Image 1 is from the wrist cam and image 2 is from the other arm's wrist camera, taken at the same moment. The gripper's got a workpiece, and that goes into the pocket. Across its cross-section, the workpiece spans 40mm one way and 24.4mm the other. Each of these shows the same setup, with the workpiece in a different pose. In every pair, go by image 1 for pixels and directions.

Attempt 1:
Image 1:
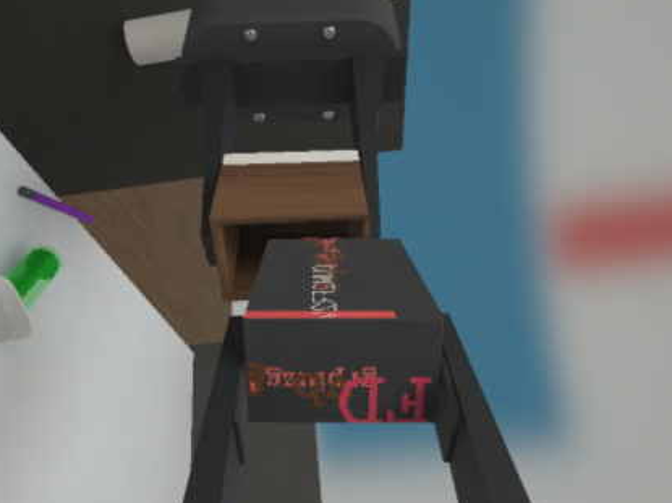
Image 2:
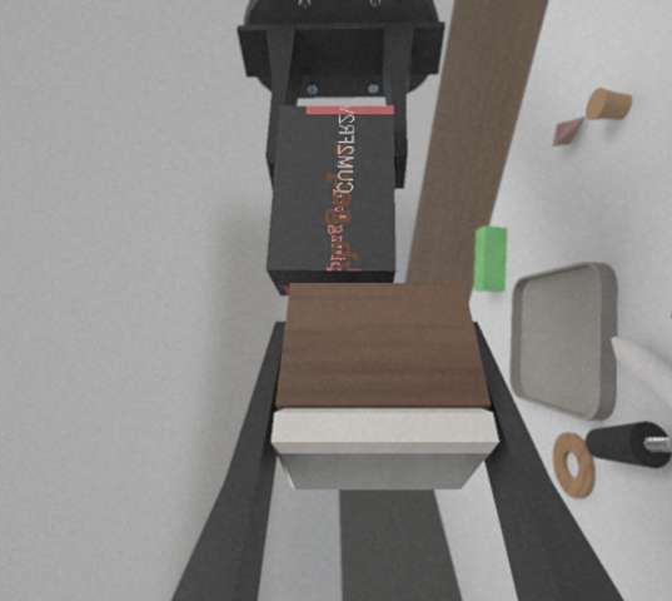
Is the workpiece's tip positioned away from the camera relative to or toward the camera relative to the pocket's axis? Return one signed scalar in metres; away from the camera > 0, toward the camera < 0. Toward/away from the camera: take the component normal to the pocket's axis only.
-0.0021
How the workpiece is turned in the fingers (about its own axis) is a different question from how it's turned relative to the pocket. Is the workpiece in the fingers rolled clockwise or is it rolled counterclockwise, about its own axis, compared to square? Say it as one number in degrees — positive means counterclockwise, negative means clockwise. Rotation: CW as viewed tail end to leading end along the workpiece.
-0.2
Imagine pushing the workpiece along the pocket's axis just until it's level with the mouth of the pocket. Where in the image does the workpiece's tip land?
(331, 254)

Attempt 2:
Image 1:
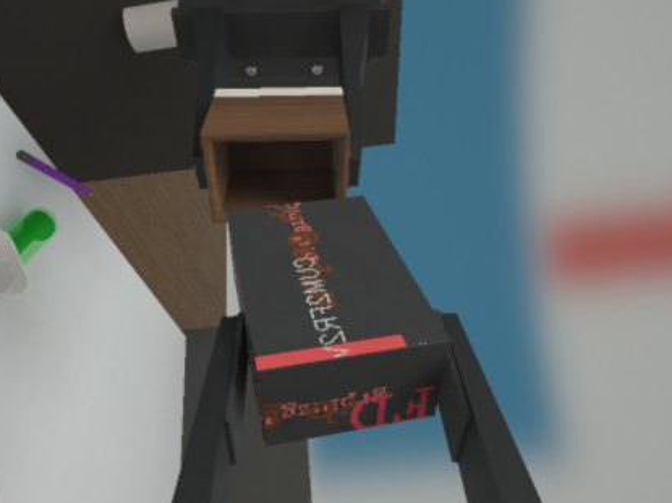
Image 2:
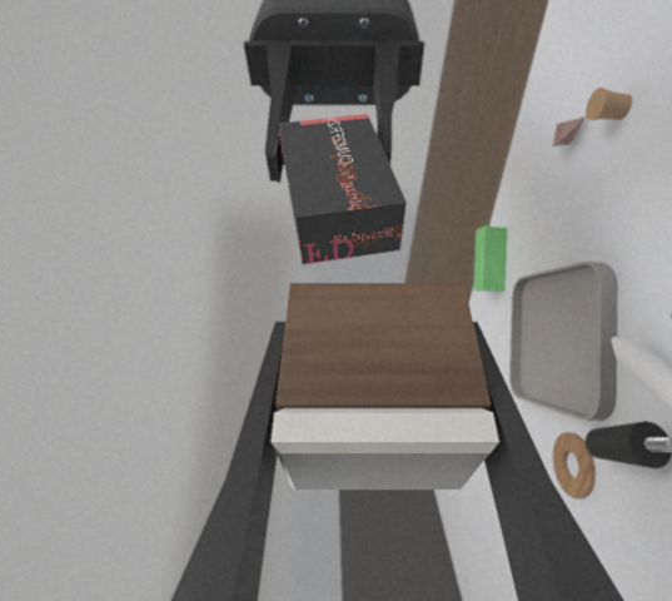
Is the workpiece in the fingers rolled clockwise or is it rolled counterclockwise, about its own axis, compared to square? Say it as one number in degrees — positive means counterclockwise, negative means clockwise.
0.0
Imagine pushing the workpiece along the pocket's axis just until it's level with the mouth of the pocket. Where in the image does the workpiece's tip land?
(297, 180)

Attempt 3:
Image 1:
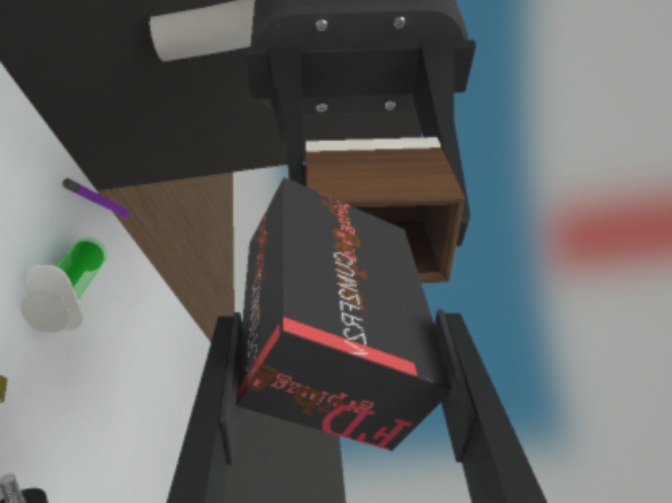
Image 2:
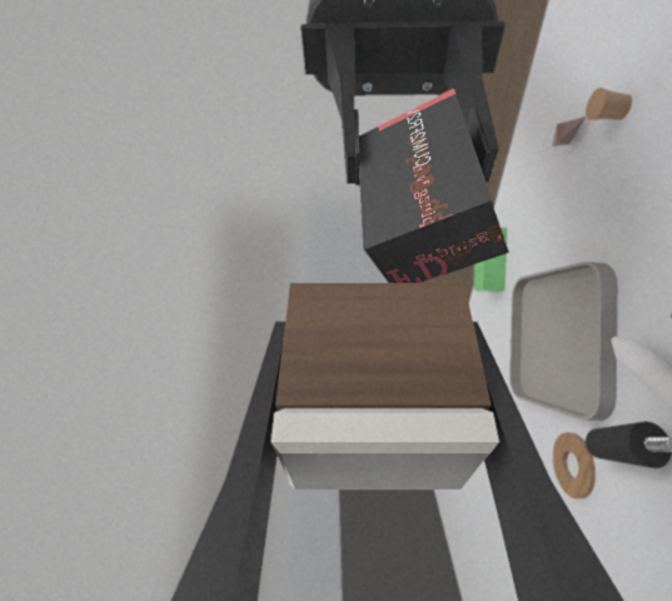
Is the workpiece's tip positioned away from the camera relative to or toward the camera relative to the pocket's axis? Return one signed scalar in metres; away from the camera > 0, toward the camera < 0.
-0.0171
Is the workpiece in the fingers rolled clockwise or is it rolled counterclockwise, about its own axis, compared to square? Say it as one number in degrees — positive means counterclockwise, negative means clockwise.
-27.4
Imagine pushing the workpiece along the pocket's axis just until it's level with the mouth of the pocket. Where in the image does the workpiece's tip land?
(324, 209)

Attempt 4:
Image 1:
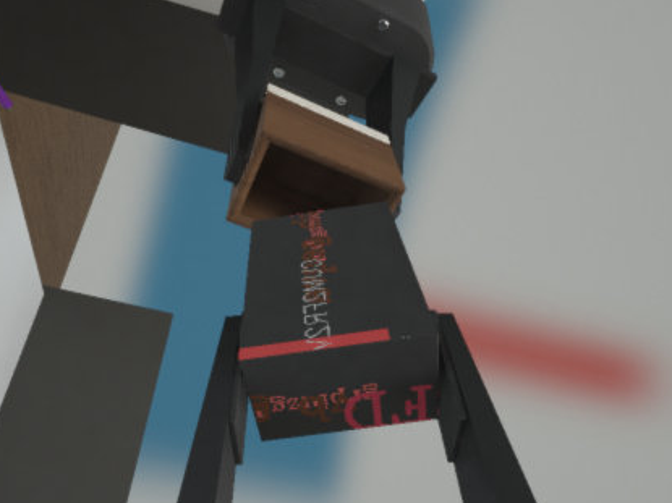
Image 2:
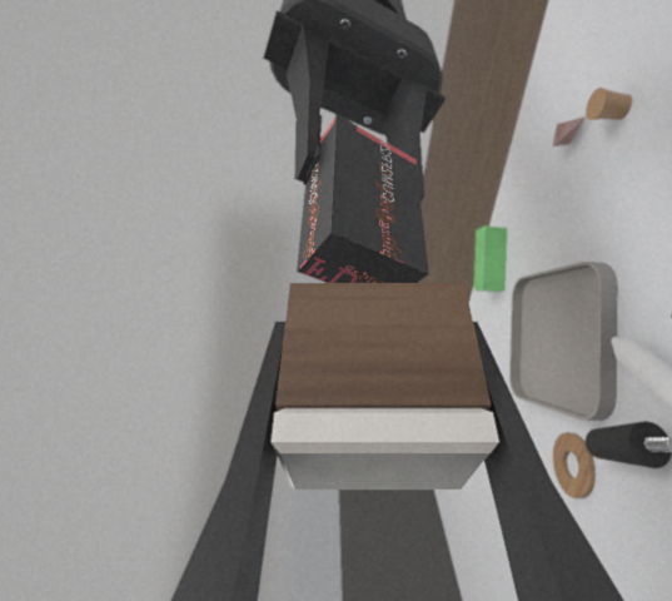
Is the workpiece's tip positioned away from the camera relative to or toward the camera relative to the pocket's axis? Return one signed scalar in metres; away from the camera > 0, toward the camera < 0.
0.0033
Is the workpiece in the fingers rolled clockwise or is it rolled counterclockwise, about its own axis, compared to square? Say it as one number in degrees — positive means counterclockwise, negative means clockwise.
7.6
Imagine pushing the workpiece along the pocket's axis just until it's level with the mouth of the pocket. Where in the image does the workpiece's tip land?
(321, 214)

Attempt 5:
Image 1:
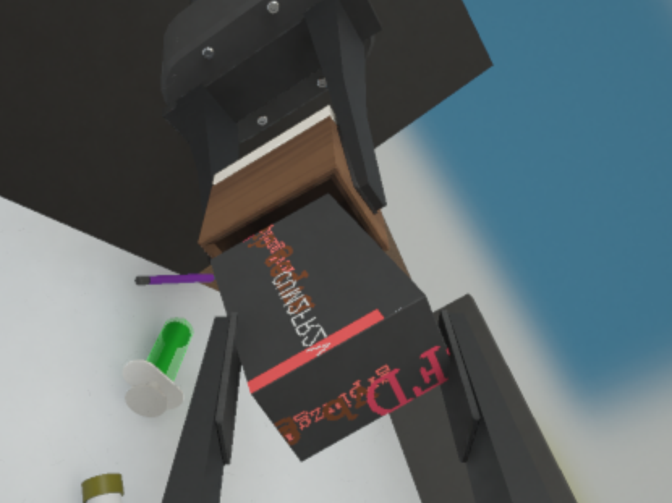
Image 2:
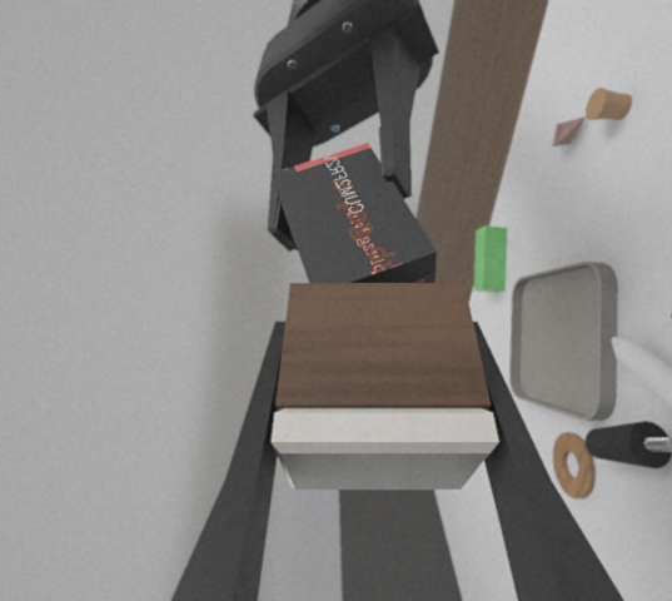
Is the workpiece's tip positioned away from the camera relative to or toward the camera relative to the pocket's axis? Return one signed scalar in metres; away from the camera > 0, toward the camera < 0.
-0.0006
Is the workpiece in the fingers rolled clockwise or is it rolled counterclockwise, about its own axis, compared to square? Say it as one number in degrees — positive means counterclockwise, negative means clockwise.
24.3
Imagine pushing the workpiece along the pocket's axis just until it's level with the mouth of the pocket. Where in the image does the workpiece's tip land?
(286, 245)

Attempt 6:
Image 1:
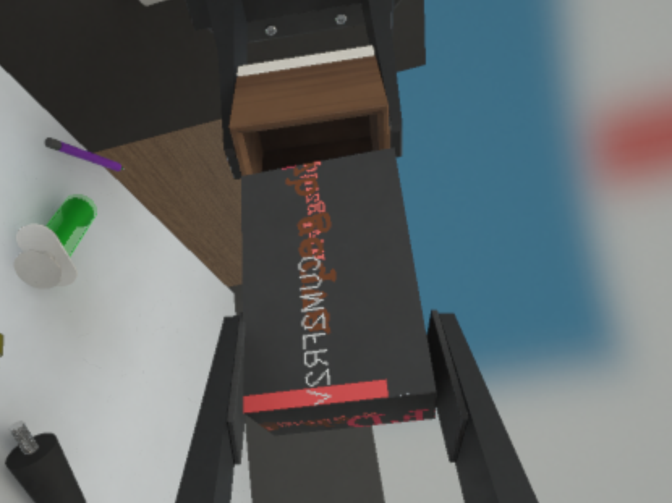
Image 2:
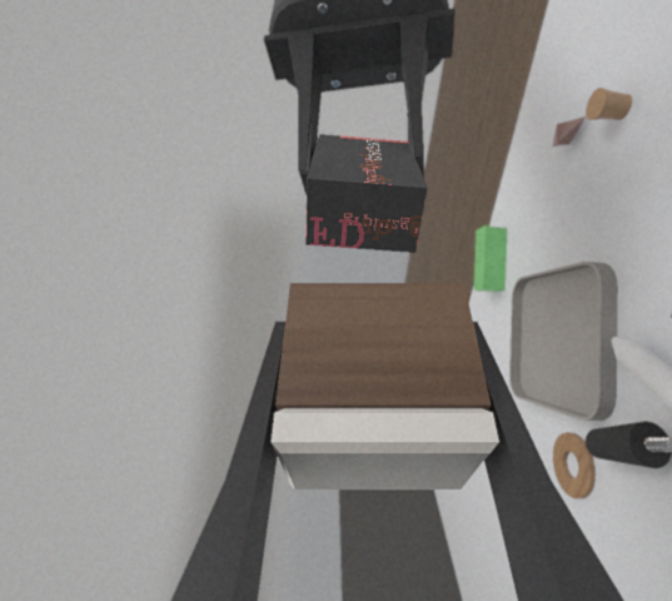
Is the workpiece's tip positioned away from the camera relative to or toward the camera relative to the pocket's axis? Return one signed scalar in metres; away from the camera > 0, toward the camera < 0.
-0.0126
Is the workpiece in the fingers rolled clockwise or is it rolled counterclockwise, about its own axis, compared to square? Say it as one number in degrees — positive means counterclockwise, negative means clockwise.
11.4
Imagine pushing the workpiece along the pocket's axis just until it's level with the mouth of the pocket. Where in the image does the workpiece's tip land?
(319, 129)
